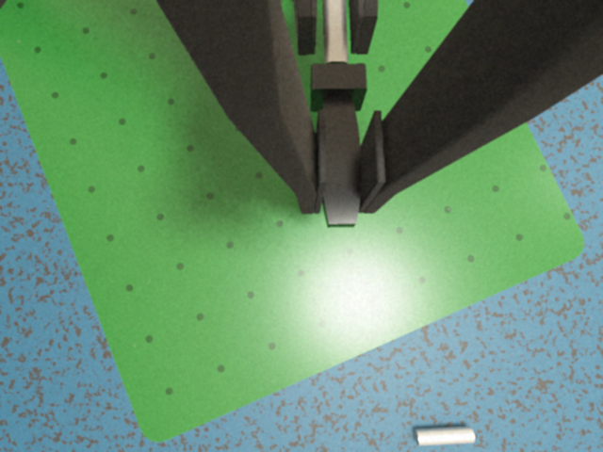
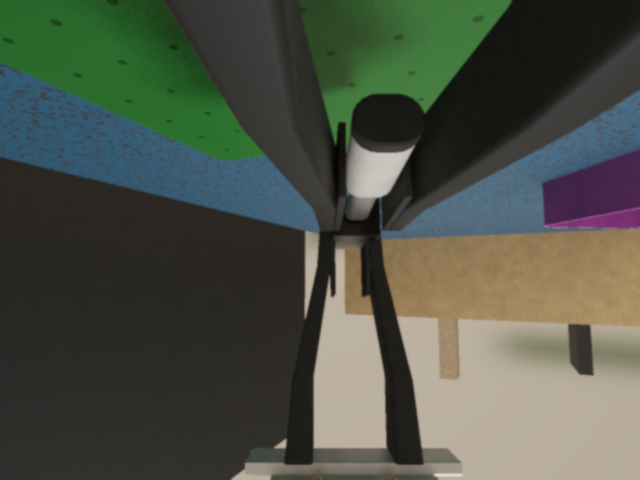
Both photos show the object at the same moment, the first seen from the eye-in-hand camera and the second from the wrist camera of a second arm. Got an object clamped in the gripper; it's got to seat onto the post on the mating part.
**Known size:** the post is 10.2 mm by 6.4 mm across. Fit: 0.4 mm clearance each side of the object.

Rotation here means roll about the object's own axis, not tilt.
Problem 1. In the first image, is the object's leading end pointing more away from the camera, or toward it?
away

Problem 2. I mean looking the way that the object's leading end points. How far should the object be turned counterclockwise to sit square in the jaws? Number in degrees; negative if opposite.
0
